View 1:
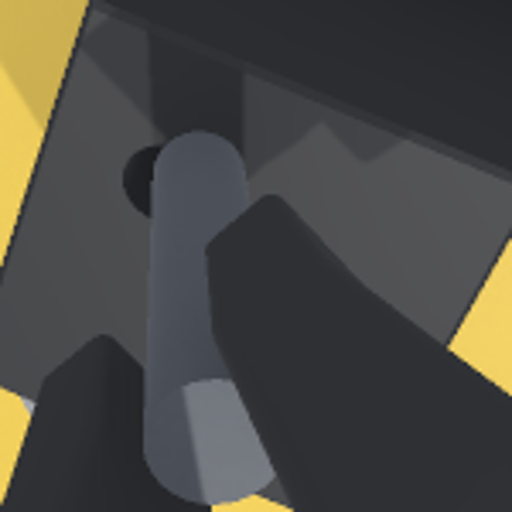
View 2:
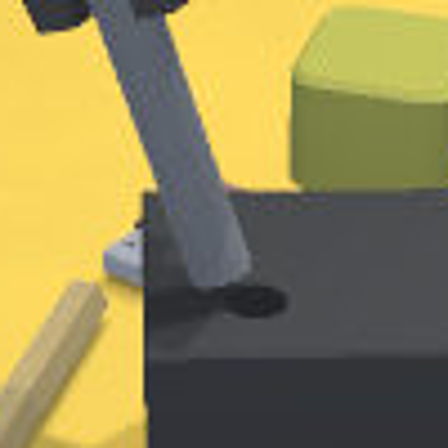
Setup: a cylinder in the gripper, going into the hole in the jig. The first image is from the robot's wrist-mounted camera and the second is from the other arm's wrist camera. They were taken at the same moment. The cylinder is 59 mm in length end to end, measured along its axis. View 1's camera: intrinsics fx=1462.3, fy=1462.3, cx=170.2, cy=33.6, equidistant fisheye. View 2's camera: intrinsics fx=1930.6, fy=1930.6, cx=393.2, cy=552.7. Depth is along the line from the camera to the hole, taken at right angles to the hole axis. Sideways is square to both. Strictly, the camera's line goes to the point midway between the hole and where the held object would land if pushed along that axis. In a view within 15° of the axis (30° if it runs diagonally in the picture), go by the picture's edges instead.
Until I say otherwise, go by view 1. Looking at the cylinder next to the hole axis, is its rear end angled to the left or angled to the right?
Right

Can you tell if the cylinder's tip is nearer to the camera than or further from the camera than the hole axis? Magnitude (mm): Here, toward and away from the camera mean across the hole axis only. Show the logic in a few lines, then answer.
View 1: tip at x=199, y=175, hole at x=166, y=185
View 2: tip at x=222, y=273, hole at x=255, y=301
Let g be the gap along the axis, d the offset away from view 1's camera, and s the offset to the right in view 1
s ≈ 2.7 mm
In view 1 it looks -2.3 mm out along the axis: 0.58 g + 0.82 d - 0.01 s = -2.3
In view 2 it looks 4.3 mm out along the axis: 0.85 g + 0.01 d + 0.53 s = 4.3
Solving: g = 3.4 mm, d = -5.2 mm
Answer: Nearer, 5.2 mm

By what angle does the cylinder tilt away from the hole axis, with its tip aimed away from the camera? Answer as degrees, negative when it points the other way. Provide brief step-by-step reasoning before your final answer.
Tip at x=199, y=175
50 mm back along its center line: x=211, y=386
If it were straight, that would be at x=50, y=505
The difference has a component of 146.3 px nearer to the camera
At about 9.31 px/mm, that's 146.3 / 9.31 = 15.7 mm
Its rear end leans asin(15.7 / 50) = 18° that way, so its tip points further from the camera
Answer: +18
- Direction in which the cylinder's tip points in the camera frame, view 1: [0.00, -0.21, 0.98]
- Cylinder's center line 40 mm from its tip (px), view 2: x=134, y=29
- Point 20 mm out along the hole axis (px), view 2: x=256, y=187
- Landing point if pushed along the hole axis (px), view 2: x=222, y=292
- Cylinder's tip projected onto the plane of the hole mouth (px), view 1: x=206, y=159
